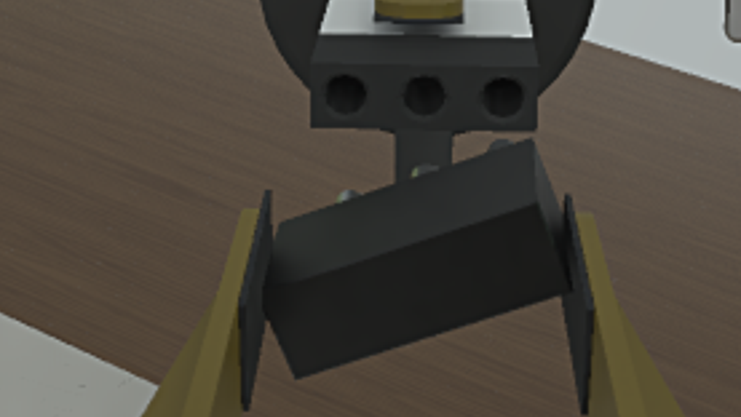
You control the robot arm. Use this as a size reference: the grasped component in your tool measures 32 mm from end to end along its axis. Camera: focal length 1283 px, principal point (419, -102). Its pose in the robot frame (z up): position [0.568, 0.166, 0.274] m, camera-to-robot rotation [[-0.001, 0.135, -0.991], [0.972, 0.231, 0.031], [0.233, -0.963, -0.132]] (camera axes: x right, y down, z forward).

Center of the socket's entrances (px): (424, 97)
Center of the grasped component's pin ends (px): (426, 179)
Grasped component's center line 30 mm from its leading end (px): (414, 283)
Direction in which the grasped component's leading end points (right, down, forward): [0.05, -0.22, 0.97]
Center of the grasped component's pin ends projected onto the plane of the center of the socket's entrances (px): (427, 156)
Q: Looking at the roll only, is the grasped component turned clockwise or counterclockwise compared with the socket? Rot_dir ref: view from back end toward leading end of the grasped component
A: Counterclockwise
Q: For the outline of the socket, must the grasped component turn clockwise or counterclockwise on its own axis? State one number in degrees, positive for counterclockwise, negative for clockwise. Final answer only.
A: -22
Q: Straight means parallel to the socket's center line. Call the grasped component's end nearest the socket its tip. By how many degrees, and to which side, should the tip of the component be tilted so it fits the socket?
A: 2° to the left
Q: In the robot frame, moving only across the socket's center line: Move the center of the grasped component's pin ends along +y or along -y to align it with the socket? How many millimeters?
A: -y, 3 mm
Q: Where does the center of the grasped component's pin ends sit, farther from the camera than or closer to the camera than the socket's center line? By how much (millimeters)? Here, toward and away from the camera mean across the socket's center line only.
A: Farther, 10 mm
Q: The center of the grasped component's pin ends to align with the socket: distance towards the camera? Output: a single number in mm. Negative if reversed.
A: 10
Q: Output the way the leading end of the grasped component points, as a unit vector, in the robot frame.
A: [-1.00, 0.03, 0.09]
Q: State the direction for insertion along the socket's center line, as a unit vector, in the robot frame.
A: [-1.00, 0.00, 0.08]
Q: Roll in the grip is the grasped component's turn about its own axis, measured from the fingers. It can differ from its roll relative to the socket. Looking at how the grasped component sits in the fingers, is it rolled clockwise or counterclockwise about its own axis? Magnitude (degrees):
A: Counterclockwise, 22°
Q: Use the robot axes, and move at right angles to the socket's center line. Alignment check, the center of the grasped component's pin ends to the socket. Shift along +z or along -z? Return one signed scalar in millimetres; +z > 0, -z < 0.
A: 9
